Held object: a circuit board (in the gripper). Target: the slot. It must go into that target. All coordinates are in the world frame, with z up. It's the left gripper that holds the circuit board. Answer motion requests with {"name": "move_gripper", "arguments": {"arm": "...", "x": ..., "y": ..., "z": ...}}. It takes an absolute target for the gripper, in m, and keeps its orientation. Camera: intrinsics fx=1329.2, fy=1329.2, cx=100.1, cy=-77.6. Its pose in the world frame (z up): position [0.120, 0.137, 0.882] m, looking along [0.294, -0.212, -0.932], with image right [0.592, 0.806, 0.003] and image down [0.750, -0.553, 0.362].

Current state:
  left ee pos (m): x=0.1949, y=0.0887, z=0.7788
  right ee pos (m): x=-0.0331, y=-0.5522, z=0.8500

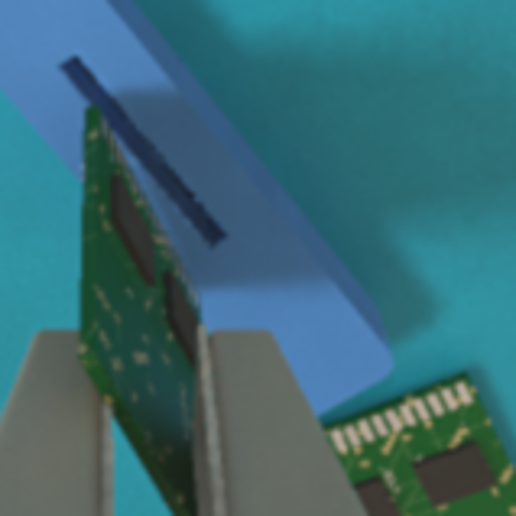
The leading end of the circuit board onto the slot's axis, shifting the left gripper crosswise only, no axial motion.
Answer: {"name": "move_gripper", "arguments": {"arm": "left", "x": 0.1906, "y": 0.0922, "z": 0.7788}}

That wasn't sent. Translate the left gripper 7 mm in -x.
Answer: {"name": "move_gripper", "arguments": {"arm": "left", "x": 0.1879, "y": 0.0887, "z": 0.7788}}
